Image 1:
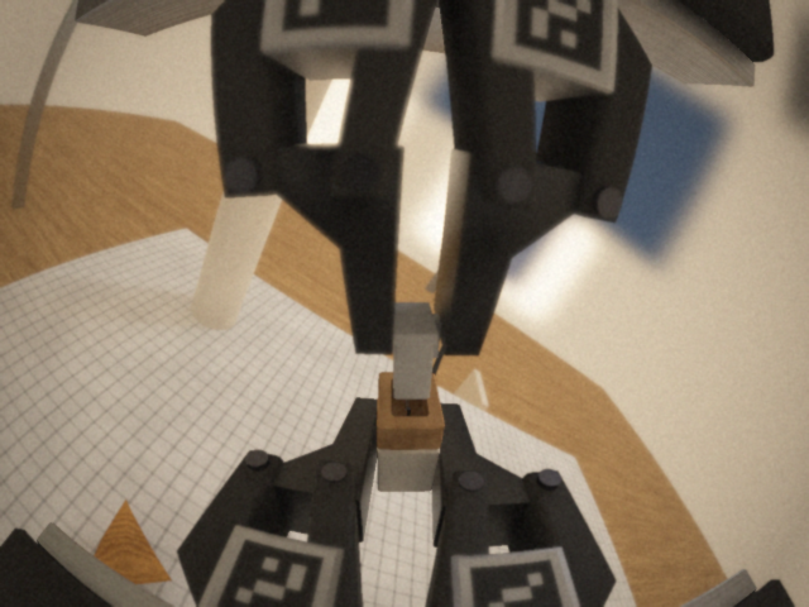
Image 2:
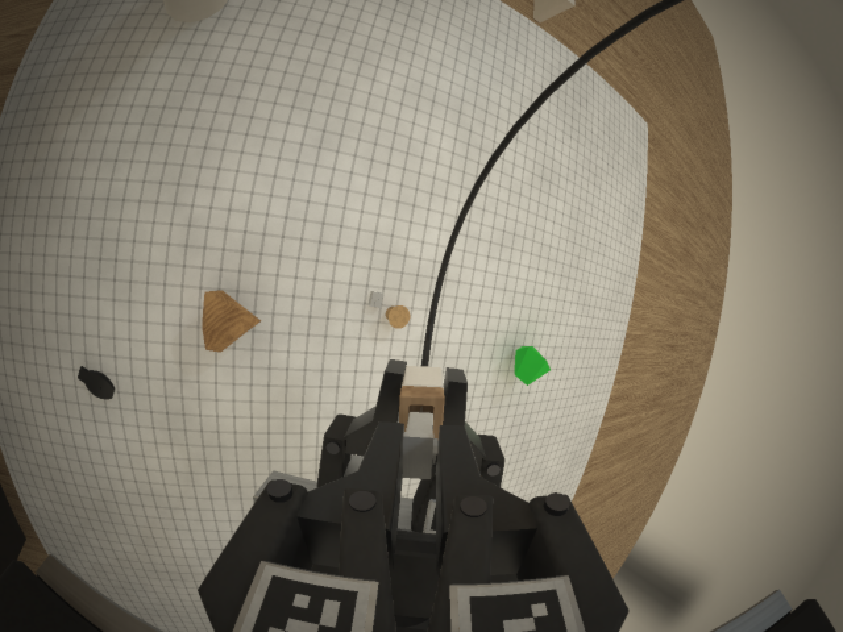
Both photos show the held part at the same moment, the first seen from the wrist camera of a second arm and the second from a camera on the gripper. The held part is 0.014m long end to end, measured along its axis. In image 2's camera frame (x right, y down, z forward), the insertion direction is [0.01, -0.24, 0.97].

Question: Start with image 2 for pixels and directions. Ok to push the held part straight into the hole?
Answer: Yes. It's lined up and straight, so guide it straight in.
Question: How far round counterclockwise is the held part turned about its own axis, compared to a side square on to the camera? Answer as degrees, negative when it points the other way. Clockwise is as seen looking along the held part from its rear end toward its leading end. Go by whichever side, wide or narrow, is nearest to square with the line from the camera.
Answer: 2.4
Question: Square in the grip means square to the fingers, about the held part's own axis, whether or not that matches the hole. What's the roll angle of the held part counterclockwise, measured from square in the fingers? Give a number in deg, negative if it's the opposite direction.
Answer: 0.0
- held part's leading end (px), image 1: [410, 381]
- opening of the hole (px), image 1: [408, 396]
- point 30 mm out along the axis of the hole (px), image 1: [420, 253]
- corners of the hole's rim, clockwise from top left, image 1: [390, 378], [423, 378], [429, 416], [391, 416]
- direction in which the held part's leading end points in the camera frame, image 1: [-0.04, 0.91, 0.41]
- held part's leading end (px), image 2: [420, 429]
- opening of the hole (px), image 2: [420, 422]
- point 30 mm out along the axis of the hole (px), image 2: [417, 492]
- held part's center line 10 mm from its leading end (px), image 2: [418, 449]
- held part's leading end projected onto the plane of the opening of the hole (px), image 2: [420, 422]
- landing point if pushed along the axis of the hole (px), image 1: [408, 396]
